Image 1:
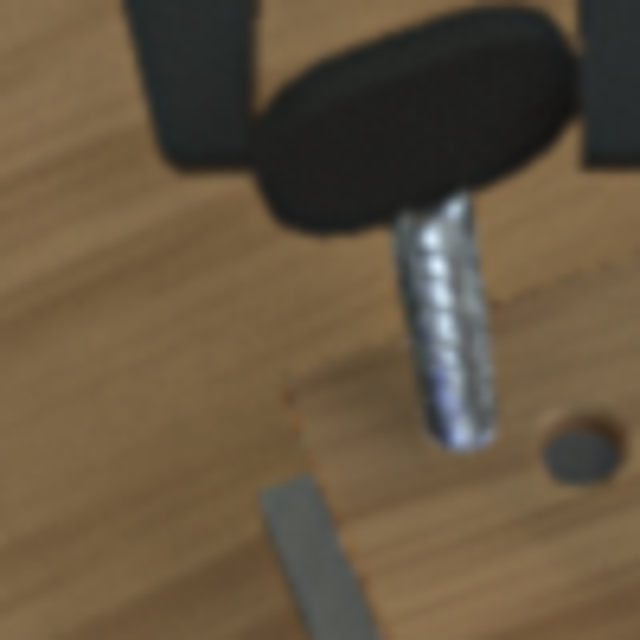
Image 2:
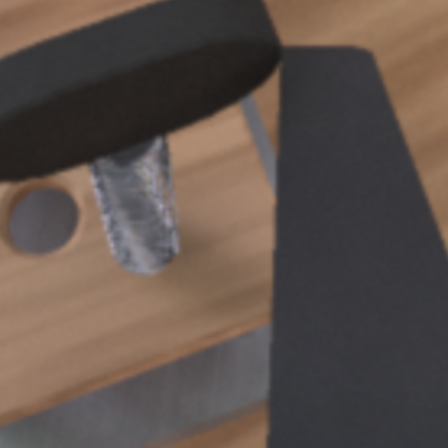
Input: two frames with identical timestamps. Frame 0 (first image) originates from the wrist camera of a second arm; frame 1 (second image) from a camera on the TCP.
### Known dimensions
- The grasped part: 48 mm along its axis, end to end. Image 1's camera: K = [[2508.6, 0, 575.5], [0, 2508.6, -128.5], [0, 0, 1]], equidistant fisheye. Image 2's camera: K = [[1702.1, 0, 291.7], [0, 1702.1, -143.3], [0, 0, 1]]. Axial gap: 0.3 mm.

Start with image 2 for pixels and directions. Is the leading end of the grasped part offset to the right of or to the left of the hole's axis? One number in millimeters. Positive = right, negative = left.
9.2

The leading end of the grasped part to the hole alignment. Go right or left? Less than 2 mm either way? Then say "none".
left

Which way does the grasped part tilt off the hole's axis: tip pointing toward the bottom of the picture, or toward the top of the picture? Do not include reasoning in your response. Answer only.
down

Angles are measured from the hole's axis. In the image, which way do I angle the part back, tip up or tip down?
Tip up

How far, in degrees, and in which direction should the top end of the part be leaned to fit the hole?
2° to the left

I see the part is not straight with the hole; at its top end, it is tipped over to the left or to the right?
It is tipped to the right.

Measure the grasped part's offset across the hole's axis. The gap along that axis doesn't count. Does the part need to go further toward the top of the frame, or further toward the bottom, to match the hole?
Further toward the top

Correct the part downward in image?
No
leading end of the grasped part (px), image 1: (460, 420)
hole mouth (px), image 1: (580, 445)
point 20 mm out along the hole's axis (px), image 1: (583, 307)
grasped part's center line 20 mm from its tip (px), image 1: (440, 287)
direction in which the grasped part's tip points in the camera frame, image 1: [0.03, 0.65, 0.76]
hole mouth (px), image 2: (41, 215)
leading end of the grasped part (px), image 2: (145, 242)
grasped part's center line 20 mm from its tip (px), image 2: (132, 177)
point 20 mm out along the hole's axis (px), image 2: (3, 154)
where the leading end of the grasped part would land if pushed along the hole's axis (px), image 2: (145, 242)
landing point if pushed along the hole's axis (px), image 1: (460, 421)

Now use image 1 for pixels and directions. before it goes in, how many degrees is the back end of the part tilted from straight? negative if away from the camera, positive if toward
+2°

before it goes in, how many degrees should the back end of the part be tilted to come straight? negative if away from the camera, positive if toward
-2°
